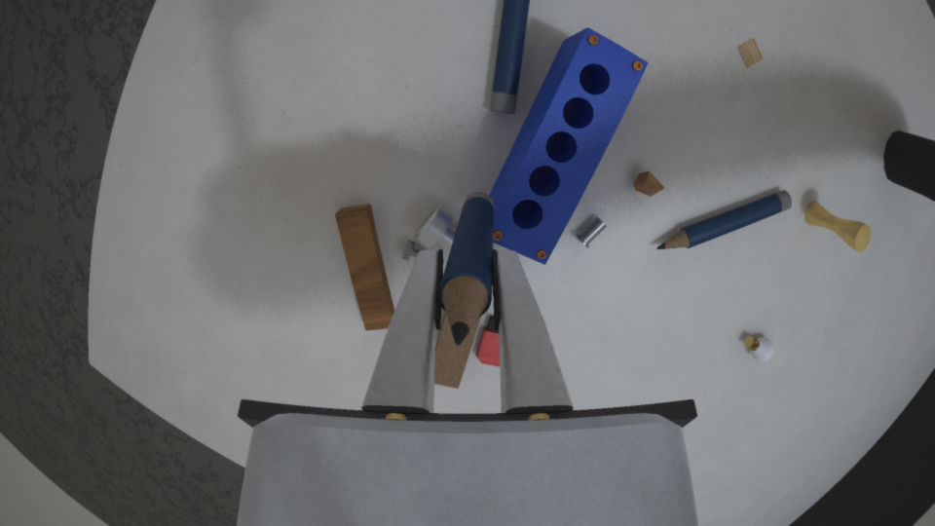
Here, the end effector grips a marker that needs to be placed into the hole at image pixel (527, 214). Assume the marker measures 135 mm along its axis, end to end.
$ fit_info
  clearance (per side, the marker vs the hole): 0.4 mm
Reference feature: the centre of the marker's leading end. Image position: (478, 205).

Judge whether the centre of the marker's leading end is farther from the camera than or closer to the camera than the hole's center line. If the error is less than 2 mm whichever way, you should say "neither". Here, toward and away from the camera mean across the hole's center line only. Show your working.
Leading end at (478, 205), hole at (527, 214)
Gap along the axis ≈ 2.4 mm
Pushed straight in, it lands at (478, 204)
Its miss has a component of 23.6 px closer to the camera
Scale that way ≈ 1.7 px/mm
Offset = 23.6 / 1.7 = 13.9 mm
So: Closer
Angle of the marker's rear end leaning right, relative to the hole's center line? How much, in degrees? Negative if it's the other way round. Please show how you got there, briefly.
Leading end at (478, 205)
50 mm back along its center line: (474, 235)
If it were straight, that would be at (481, 235)
The difference has a component of 6.9 px left
At about 2.25 px/mm, that's 6.9 / 2.25 = 3.1 mm
Its rear end leans asin(3.1 / 50) = 4° that way, so its leading end points right
So: -4
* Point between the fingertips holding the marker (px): (467, 254)
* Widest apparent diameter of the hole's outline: 31 px
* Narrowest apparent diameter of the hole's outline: 29 px
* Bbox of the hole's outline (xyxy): [512, 199, 542, 229]
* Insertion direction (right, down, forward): [0.00, -0.39, 0.92]
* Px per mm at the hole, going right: 1.7
